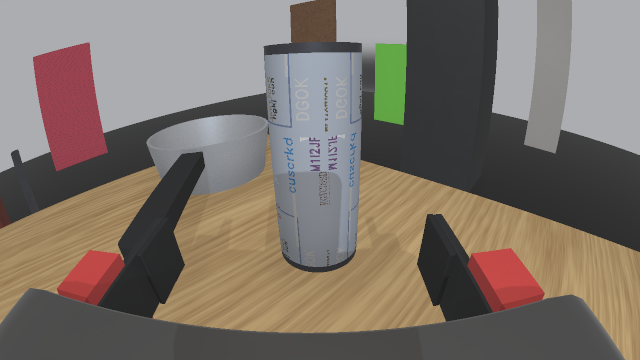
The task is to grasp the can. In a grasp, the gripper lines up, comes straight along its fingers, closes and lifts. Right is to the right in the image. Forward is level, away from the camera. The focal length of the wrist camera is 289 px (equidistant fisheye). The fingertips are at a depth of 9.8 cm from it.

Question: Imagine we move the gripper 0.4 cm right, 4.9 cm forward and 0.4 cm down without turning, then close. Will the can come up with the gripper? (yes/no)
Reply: no
